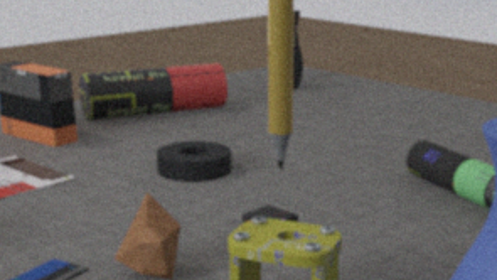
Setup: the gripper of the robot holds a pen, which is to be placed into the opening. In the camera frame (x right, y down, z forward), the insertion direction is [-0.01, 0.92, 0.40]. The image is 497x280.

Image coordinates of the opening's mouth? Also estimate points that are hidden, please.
(290, 235)
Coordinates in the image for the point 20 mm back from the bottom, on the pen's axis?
(280, 105)
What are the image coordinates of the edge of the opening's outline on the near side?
(290, 240)
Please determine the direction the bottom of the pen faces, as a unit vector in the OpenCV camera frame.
[-0.01, 0.92, 0.40]
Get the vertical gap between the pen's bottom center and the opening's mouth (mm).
22.2
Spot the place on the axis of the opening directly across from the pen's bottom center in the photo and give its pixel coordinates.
(290, 169)
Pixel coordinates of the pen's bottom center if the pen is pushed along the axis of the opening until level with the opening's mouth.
(280, 235)
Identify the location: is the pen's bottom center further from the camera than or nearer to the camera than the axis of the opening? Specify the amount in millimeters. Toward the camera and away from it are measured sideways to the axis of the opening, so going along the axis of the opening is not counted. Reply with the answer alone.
0.6 mm further
